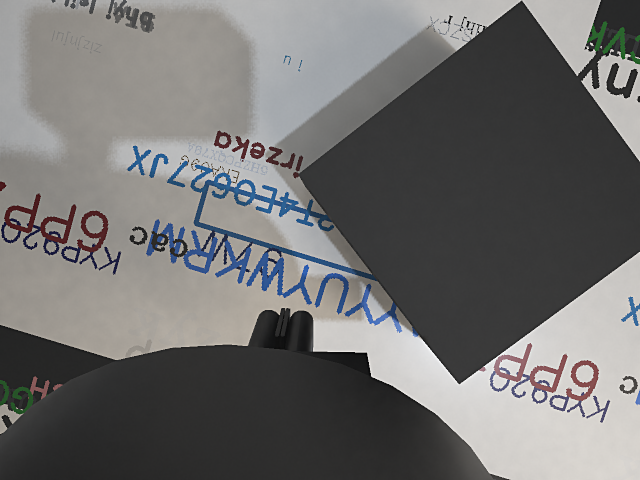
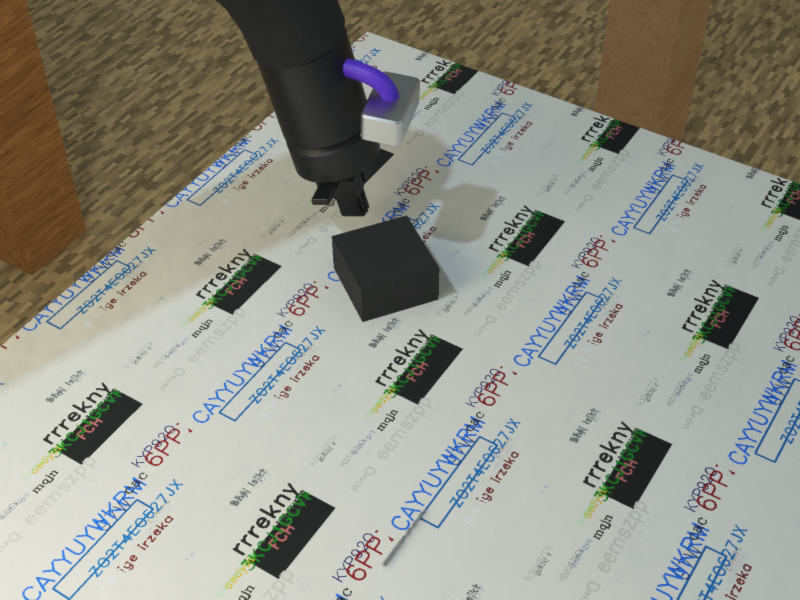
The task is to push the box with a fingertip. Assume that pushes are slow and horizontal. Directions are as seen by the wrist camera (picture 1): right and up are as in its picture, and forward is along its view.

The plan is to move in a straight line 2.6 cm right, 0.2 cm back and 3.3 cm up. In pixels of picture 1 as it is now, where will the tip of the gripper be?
(382, 222)

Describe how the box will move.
It slides, and turns clockwise by about 15° (seen from above).
